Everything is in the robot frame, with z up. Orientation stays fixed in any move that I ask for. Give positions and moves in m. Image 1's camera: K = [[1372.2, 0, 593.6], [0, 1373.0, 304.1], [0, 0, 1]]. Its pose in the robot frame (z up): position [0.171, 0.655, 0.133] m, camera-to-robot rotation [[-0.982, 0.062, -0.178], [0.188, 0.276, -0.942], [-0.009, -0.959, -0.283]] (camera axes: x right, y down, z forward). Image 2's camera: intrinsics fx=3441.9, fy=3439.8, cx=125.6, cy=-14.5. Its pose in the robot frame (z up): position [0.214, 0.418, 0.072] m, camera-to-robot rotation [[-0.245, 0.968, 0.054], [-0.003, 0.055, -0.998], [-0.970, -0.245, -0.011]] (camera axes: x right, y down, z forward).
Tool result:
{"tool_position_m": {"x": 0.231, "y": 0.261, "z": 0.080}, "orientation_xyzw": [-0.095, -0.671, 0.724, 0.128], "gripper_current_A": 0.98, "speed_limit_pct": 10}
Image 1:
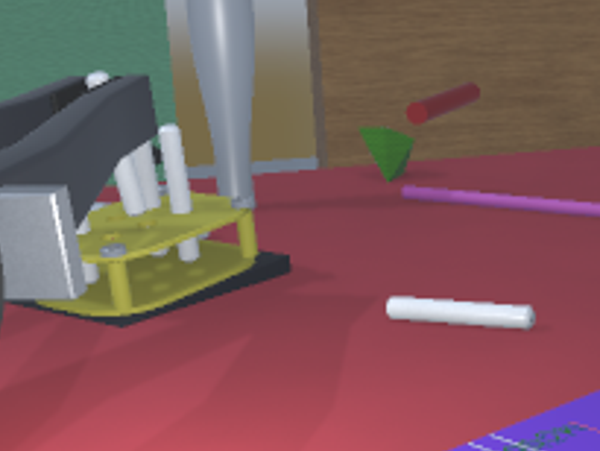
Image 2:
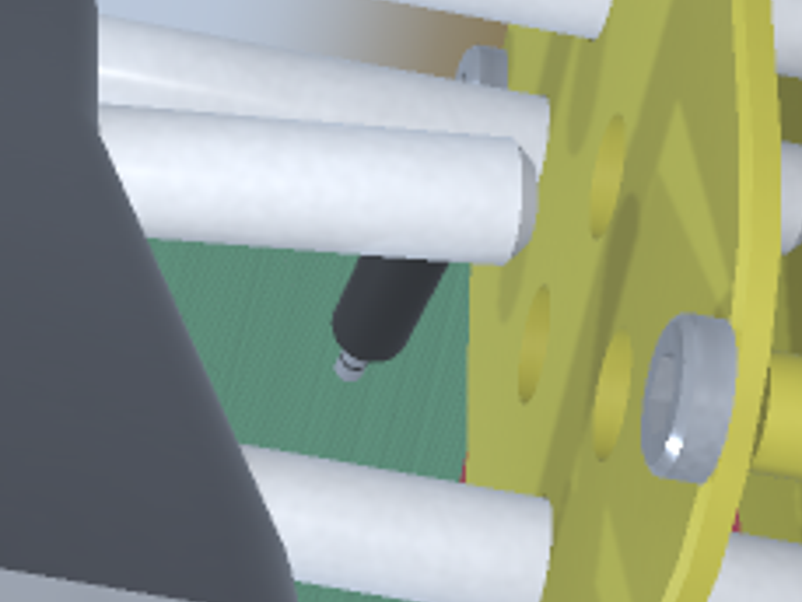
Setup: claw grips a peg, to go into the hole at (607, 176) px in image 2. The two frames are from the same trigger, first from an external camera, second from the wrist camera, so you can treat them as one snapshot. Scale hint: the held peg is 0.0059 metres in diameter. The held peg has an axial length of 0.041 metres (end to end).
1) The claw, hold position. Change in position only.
{"x": 0.000, "y": 0.000, "z": 0.000}
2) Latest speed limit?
10%
